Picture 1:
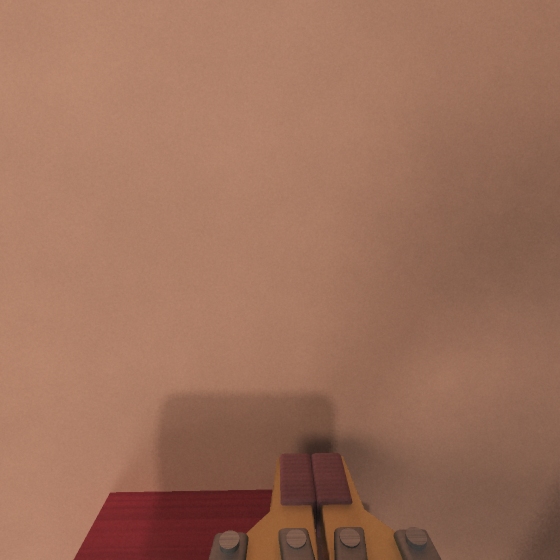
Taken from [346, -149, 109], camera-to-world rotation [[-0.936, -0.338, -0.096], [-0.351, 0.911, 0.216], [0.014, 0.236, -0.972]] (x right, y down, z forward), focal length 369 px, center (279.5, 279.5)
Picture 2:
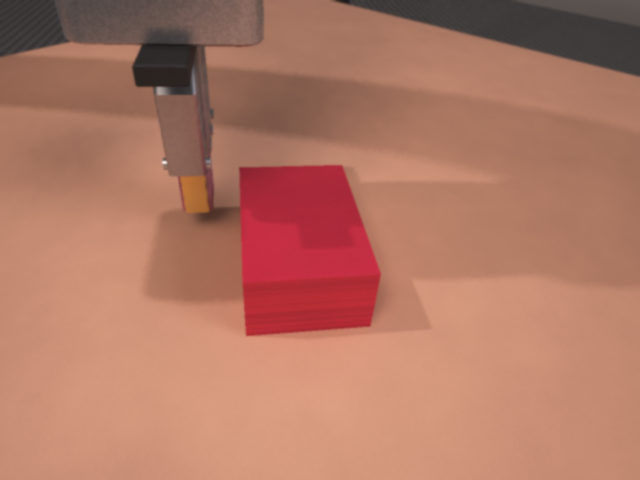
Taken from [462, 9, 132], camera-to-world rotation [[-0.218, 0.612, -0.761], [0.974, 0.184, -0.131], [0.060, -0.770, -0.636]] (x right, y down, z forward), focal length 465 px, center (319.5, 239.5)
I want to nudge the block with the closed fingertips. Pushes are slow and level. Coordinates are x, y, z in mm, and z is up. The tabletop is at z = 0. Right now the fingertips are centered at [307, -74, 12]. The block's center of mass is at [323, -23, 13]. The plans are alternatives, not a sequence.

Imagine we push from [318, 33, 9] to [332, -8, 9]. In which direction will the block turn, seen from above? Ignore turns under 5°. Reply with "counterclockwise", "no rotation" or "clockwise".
clockwise

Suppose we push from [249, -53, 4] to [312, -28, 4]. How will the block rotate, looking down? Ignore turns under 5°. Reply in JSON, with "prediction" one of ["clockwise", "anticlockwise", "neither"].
{"prediction": "neither"}

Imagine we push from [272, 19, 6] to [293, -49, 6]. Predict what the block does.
It slides, and turns counterclockwise by about 45° (seen from above).

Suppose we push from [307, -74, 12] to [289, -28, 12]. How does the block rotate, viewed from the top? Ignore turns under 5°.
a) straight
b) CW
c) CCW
b

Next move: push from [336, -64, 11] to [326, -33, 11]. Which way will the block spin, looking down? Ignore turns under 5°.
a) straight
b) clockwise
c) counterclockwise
a

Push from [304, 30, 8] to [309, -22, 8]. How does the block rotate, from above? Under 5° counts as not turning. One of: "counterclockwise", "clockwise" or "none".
counterclockwise

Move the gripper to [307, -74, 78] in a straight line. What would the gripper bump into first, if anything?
Nothing

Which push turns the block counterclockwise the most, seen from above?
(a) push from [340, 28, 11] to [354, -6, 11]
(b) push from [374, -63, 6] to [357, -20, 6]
(b)

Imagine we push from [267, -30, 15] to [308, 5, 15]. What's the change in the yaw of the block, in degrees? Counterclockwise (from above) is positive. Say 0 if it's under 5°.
-42

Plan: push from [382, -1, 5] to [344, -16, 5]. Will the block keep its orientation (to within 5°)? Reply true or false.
true
